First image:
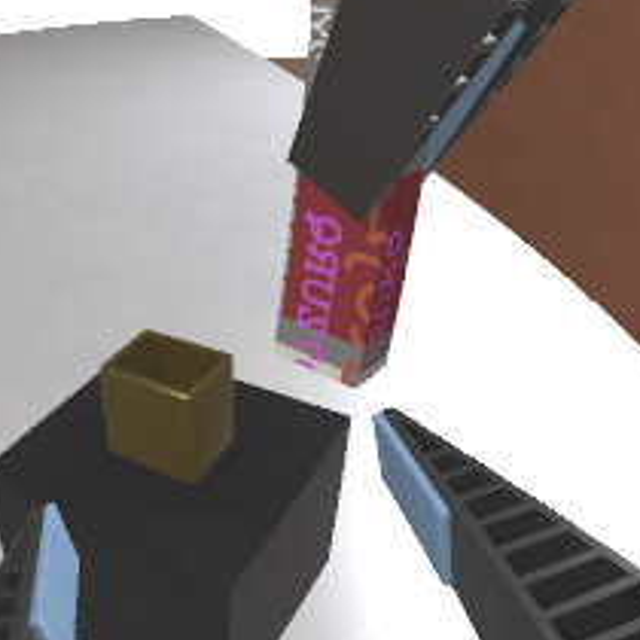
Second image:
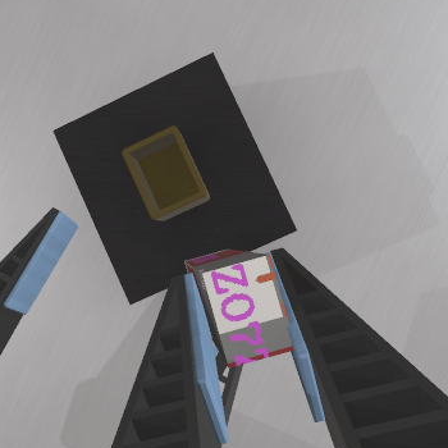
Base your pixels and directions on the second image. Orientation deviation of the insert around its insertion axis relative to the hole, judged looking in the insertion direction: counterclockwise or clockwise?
clockwise

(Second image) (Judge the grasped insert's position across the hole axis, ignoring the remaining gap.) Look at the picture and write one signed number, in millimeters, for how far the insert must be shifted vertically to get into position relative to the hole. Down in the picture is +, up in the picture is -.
-34.8 mm

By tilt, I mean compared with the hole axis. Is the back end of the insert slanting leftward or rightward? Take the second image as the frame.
It slants rightward.

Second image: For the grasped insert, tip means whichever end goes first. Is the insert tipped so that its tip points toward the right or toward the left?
Its tip points toward the left.

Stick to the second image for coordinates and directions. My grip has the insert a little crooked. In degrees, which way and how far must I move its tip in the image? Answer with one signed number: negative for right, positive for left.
-7°

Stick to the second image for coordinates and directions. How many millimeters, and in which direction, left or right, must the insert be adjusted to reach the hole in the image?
16.4 mm, left
